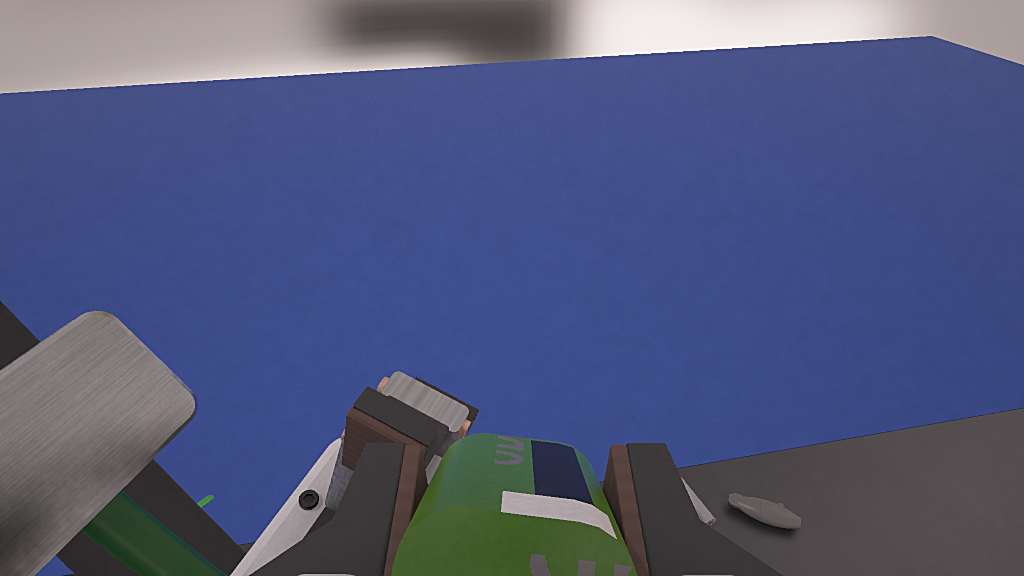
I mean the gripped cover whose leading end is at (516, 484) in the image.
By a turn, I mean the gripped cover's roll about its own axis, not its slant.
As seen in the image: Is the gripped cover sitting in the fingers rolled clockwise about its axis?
yes
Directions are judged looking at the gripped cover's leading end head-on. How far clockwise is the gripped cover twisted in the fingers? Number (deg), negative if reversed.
-7
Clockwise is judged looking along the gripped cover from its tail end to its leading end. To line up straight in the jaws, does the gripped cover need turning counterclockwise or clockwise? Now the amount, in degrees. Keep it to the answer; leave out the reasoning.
7° counterclockwise
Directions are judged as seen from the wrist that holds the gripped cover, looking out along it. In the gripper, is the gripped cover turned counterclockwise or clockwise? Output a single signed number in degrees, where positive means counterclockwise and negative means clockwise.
-7
